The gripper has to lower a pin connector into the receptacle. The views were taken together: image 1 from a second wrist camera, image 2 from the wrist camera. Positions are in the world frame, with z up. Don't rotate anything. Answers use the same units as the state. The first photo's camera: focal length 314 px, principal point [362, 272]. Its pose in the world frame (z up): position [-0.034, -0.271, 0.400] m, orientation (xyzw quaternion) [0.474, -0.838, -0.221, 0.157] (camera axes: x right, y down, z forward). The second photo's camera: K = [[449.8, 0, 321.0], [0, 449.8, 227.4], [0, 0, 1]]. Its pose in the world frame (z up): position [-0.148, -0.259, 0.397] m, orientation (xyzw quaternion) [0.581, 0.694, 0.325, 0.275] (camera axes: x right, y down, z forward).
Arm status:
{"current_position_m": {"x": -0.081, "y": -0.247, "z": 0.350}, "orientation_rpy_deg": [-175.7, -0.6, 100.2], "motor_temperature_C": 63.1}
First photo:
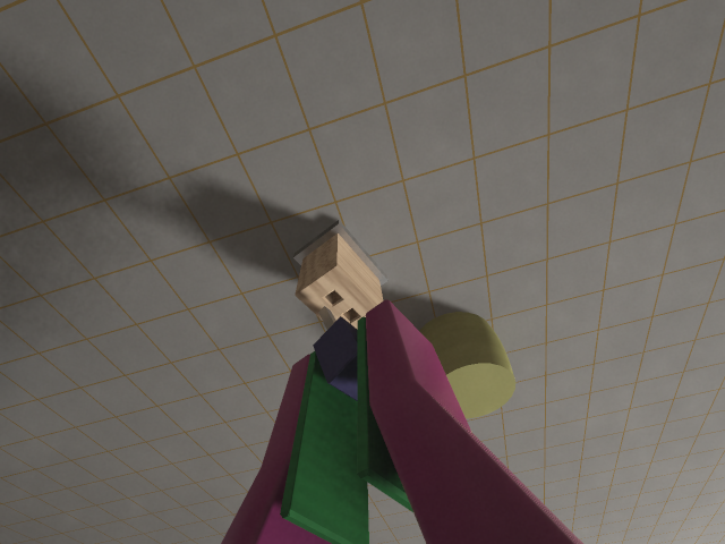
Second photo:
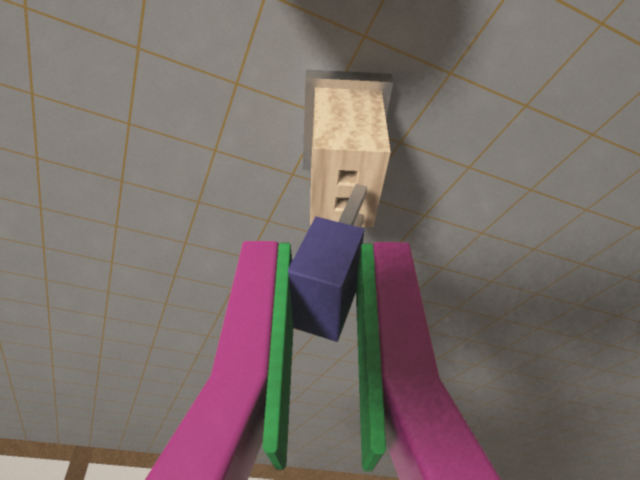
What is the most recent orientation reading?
[-175.7, -0.6, 100.2]
